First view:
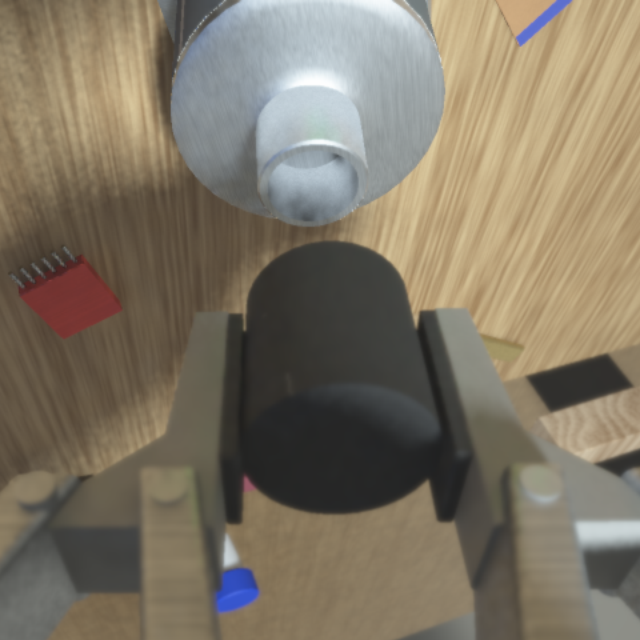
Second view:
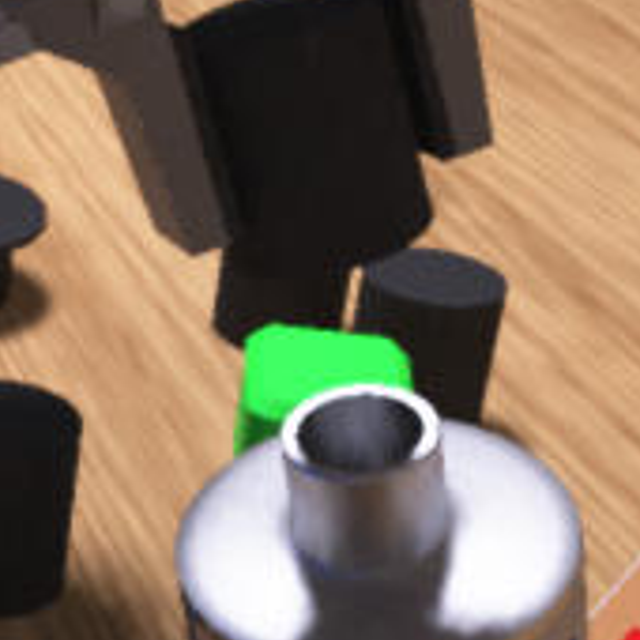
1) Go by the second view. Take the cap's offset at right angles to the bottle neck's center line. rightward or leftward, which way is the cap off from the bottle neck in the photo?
leftward

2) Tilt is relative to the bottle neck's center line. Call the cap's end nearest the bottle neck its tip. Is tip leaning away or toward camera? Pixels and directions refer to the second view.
toward

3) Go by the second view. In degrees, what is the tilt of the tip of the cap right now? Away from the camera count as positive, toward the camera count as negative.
-13.4°

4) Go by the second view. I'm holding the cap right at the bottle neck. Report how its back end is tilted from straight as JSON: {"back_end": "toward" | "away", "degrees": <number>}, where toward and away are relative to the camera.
{"back_end": "away", "degrees": 13.4}

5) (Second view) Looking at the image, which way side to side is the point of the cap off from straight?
Right

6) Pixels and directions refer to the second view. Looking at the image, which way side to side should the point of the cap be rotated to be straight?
Left

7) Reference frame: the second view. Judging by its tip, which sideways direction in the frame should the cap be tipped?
Left

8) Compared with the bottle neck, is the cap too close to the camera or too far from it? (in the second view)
Too far

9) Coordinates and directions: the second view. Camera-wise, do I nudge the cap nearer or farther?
nearer
